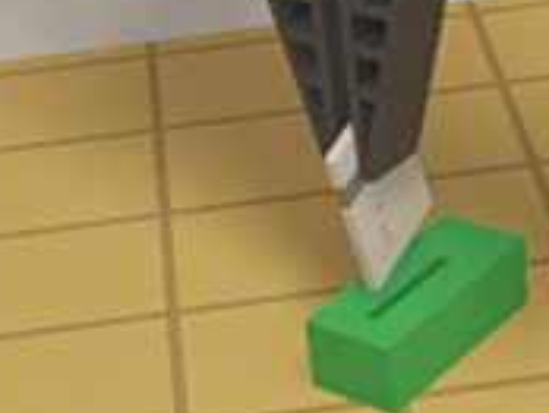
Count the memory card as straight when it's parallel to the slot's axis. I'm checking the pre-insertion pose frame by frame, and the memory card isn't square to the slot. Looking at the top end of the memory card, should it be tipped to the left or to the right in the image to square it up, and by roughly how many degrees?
To the right, about 9.3°
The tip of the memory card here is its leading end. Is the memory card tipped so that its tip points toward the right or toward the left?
Its tip points toward the right.
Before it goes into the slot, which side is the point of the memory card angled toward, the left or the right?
It's angled toward the right.
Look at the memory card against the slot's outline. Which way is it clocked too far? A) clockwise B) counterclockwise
B
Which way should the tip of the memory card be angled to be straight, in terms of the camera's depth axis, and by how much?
Toward the camera, 11.4°
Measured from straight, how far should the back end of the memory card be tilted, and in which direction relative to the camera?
11.4°, away from the camera
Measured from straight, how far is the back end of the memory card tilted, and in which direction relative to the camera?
11.4°, toward the camera
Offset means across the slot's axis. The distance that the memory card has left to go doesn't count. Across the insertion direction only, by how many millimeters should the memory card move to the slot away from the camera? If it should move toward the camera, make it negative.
-7 mm
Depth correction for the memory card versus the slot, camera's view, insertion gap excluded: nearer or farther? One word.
nearer
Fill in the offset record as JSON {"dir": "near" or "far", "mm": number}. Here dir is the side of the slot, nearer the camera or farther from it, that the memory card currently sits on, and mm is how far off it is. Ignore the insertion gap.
{"dir": "far", "mm": 7}
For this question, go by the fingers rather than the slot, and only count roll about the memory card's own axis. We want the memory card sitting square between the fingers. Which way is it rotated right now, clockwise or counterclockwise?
Right now it's rotated counterclockwise, by 8.0°.
